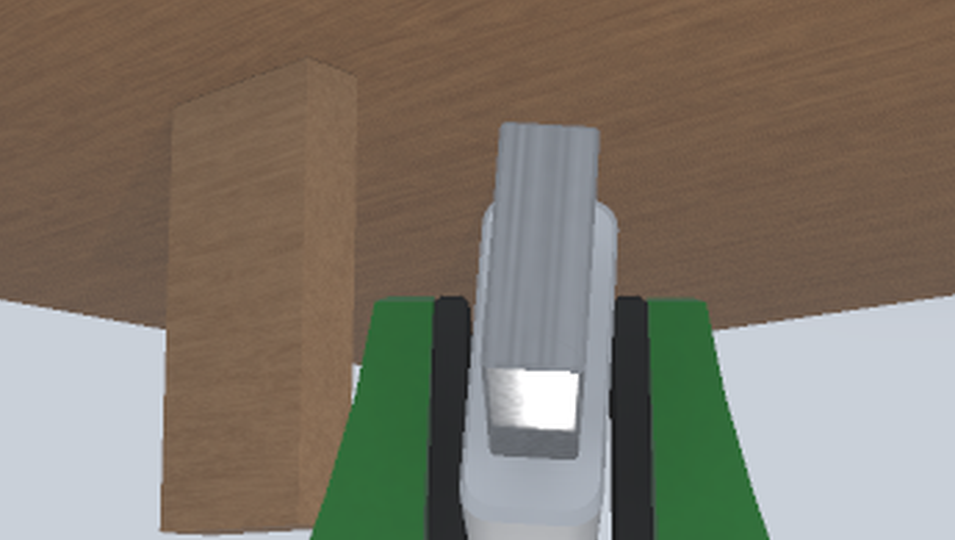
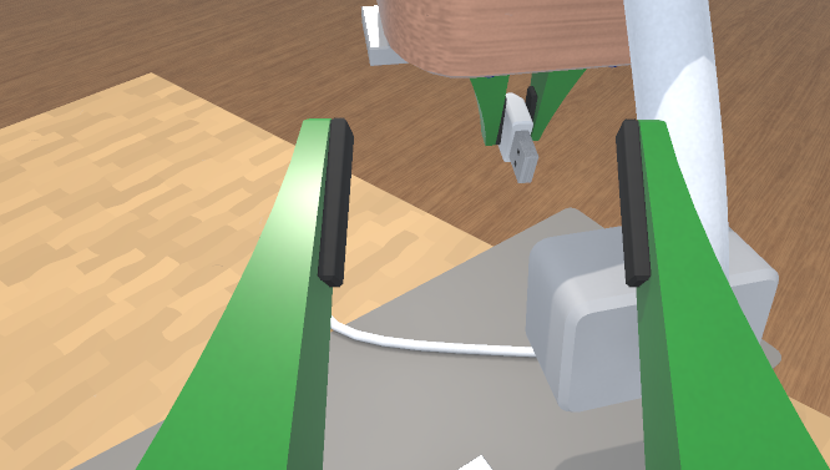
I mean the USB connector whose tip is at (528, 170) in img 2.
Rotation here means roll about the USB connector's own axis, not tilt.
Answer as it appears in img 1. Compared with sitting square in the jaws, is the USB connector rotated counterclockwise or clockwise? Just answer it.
Clockwise

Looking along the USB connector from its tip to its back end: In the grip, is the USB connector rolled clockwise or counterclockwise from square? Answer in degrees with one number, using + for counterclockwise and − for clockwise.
-4

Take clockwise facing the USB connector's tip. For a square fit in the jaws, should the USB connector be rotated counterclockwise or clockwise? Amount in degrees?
Counterclockwise, 4°
